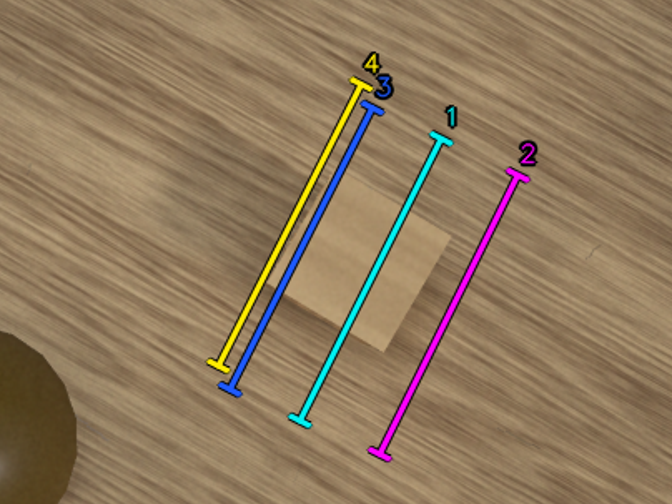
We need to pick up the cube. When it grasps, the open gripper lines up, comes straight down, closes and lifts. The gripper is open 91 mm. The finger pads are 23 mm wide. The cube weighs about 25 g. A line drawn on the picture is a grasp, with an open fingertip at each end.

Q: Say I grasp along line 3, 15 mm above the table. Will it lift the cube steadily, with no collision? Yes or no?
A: Yes
